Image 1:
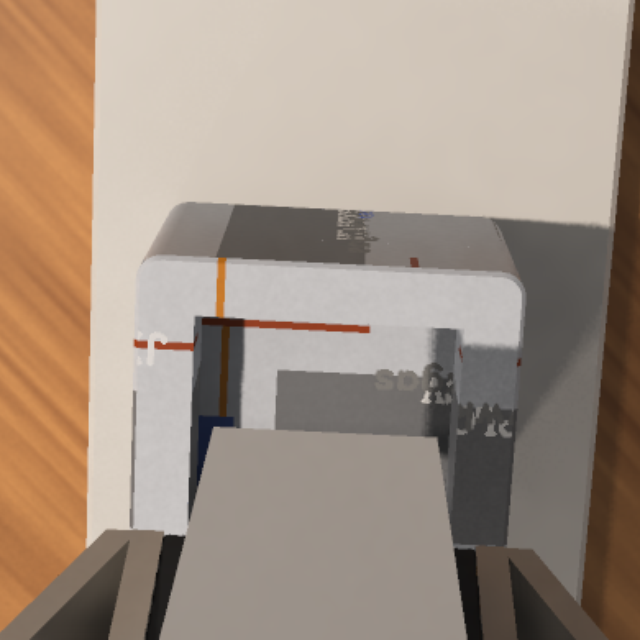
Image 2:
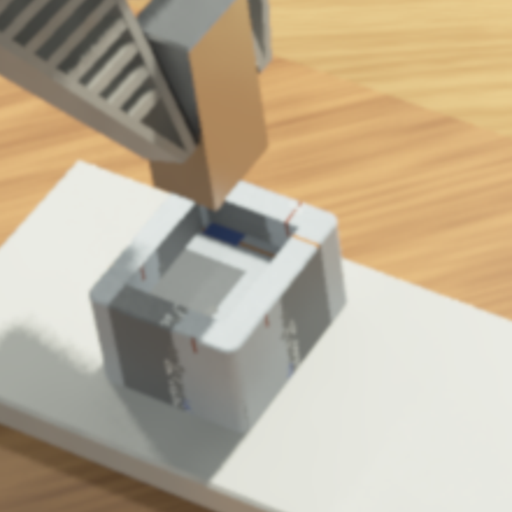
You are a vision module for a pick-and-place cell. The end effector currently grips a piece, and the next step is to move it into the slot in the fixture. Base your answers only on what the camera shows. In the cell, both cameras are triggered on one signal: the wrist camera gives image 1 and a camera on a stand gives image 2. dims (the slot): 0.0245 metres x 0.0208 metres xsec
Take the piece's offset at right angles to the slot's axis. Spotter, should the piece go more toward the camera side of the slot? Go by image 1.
No
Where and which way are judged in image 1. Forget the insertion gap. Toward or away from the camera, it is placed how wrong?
Too much toward the camera
